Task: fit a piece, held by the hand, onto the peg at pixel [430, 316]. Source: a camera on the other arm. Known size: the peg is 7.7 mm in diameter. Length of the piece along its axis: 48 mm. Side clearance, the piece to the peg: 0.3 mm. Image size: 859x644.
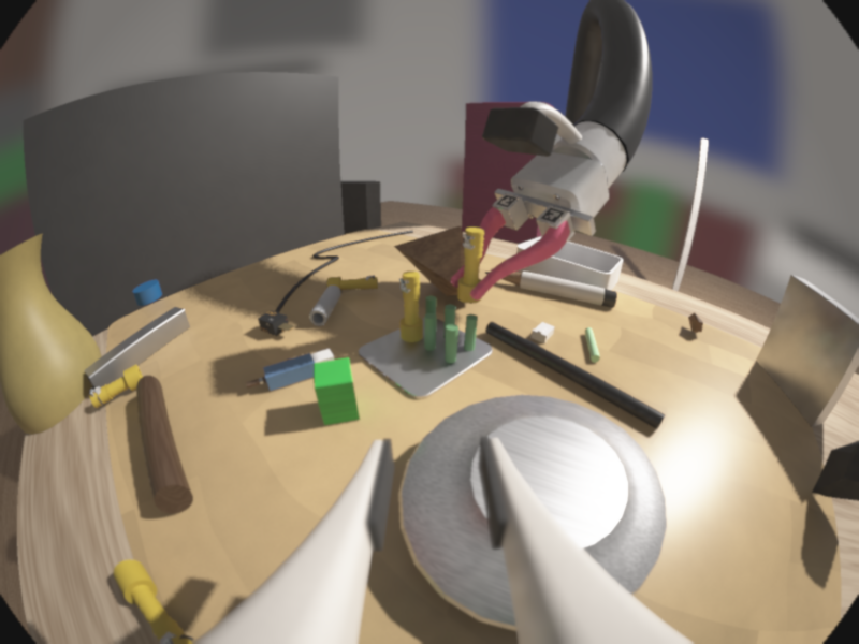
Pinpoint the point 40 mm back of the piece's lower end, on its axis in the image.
(473, 242)
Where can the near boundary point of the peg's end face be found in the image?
(430, 319)
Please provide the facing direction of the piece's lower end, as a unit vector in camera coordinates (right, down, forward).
[-0.01, 0.84, 0.54]
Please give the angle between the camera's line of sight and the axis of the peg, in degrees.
61 degrees
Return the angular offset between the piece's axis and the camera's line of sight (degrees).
62 degrees
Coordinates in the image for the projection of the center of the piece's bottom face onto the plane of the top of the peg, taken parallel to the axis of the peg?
(468, 305)
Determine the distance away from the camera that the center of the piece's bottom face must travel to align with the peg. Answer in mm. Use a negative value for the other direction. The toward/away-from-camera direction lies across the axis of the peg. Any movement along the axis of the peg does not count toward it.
-17.9
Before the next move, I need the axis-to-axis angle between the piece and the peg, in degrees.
3 degrees
